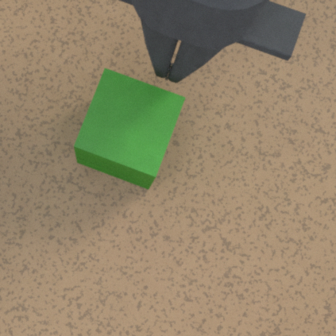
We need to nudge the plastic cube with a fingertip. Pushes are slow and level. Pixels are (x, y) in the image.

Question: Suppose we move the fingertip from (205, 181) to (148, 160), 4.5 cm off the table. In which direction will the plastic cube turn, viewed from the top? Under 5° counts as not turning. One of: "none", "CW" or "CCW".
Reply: CW
